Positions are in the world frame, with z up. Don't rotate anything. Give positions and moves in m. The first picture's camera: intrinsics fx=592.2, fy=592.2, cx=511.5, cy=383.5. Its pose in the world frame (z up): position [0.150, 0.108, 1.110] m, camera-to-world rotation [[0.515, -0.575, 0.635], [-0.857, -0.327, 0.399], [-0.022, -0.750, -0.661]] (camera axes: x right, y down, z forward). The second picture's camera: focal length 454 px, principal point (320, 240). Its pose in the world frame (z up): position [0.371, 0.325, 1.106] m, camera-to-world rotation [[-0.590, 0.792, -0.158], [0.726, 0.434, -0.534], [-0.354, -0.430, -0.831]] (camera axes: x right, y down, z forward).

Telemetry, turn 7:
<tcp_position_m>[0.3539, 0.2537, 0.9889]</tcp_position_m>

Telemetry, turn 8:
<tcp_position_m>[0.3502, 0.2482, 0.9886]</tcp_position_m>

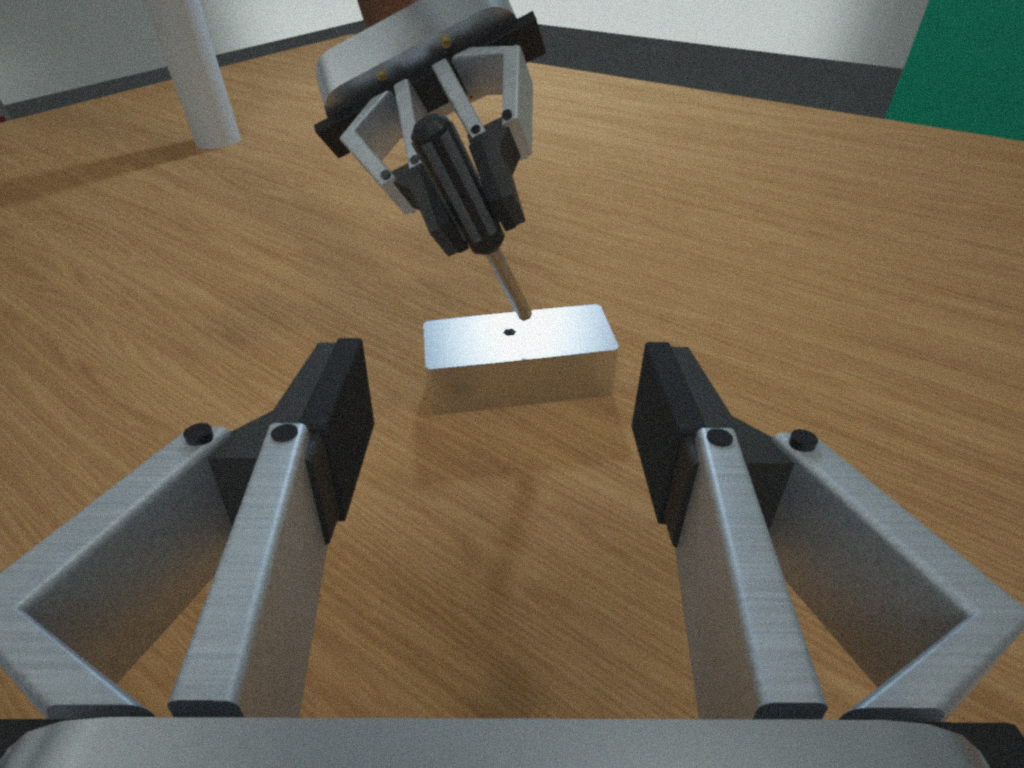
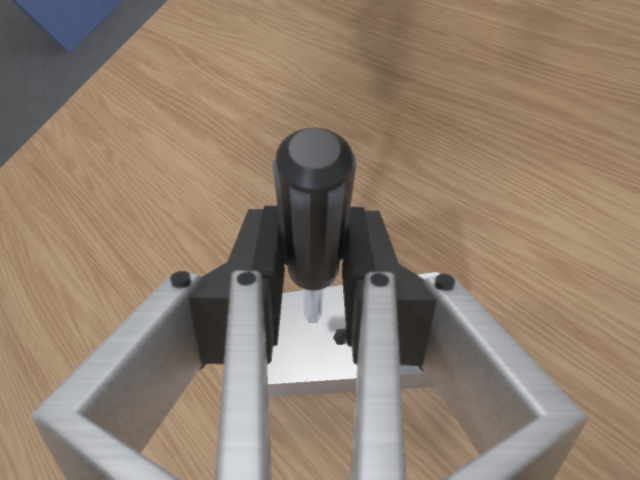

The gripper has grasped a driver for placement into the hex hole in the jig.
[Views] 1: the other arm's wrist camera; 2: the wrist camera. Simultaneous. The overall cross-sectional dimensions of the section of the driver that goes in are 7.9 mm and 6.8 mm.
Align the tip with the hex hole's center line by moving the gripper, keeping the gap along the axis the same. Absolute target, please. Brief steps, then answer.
Now at [0.3502, 0.2482, 0.9886]
Move by [-0.0001, 0.0104, 0.0000]
x: 0.3502 - 0.0001 = 0.3501
y: 0.2482 + 0.0104 = 0.2586
z: 0.9886 + 0.0000 = 0.9886
Final answer: [0.3501, 0.2586, 0.9886]
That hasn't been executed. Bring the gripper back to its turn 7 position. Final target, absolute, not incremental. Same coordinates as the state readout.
[0.3539, 0.2537, 0.9889]
